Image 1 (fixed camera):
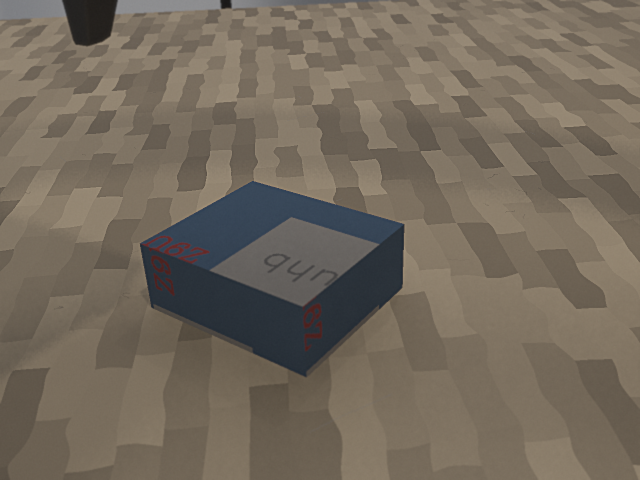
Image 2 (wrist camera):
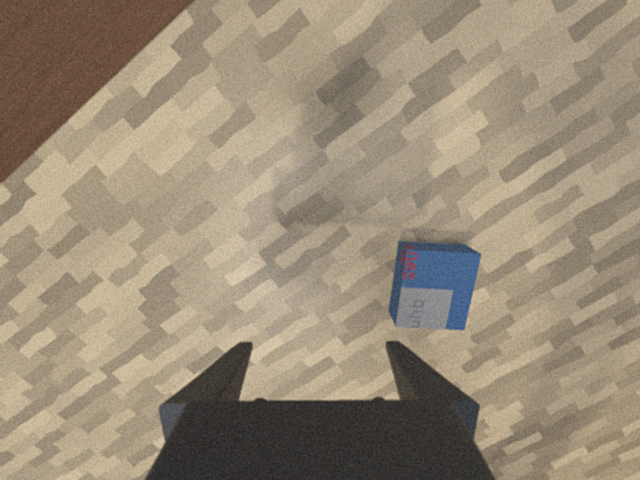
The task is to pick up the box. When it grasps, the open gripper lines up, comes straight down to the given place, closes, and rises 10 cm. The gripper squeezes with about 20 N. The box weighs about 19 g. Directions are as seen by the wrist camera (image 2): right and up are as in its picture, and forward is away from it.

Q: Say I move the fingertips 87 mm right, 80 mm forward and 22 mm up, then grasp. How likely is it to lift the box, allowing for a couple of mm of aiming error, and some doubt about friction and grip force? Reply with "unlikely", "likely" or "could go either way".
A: likely

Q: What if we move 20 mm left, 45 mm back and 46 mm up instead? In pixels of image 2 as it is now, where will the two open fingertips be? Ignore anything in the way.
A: [161, 255] and [356, 254]

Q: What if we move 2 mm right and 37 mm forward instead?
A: [270, 323] and [375, 322]

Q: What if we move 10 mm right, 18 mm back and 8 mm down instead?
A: [266, 378] and [419, 377]
